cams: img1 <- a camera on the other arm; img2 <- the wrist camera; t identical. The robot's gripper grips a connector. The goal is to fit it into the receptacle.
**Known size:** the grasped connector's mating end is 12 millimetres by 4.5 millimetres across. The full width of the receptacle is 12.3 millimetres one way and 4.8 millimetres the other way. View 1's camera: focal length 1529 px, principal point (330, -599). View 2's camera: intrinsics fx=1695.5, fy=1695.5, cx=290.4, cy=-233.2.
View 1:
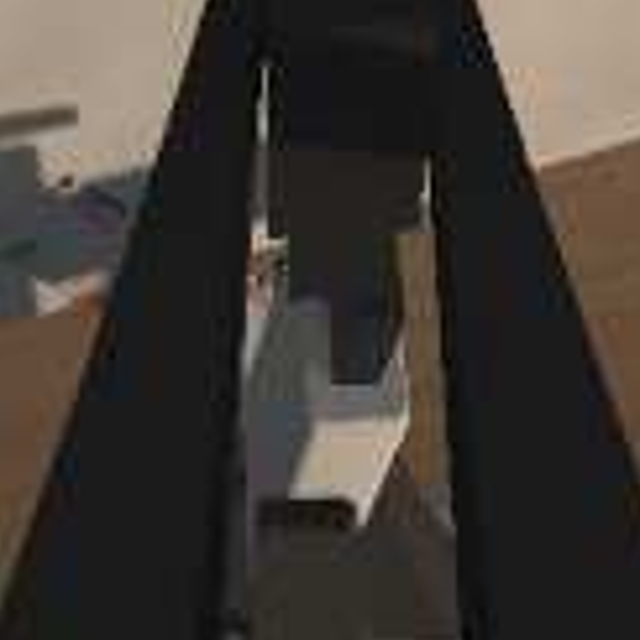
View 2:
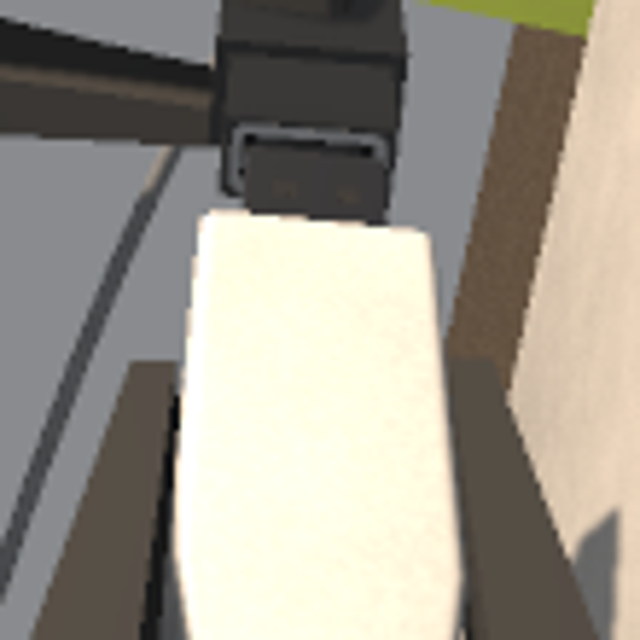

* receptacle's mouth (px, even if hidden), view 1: (334, 204)
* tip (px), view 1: (374, 251)
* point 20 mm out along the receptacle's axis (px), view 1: (331, 319)
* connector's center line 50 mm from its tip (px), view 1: (285, 490)
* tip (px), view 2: (312, 171)
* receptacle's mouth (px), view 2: (307, 163)
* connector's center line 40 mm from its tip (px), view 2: (312, 555)
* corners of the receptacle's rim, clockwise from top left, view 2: (243, 133), (377, 145), (371, 192), (238, 181)
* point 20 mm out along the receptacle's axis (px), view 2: (308, 282)
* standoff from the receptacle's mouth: 8.4 mm
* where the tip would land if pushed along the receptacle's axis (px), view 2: (312, 126)
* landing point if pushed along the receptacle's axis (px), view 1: (377, 201)
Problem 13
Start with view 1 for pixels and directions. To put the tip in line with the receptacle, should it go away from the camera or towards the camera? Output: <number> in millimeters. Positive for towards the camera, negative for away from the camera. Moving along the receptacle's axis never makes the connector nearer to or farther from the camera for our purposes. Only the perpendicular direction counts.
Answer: 0.5
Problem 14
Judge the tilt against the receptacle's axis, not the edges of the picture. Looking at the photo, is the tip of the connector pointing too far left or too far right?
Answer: It's pointing too far right.
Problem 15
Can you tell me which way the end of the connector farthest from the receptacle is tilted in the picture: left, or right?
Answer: Left
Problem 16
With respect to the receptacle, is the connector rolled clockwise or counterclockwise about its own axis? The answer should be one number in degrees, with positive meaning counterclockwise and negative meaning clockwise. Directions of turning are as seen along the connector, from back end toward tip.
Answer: -2
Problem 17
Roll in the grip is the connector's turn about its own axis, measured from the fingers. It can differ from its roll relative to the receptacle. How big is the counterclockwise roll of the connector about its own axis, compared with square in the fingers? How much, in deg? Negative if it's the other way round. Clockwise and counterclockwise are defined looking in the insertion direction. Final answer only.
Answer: -7
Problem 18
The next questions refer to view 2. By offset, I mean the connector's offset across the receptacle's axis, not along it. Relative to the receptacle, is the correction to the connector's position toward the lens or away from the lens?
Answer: Away from the lens
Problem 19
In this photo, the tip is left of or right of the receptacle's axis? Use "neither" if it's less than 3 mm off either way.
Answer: neither
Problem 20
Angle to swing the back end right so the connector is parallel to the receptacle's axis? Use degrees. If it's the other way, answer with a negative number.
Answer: 0
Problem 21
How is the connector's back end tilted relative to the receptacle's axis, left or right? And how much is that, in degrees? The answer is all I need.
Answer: 0°
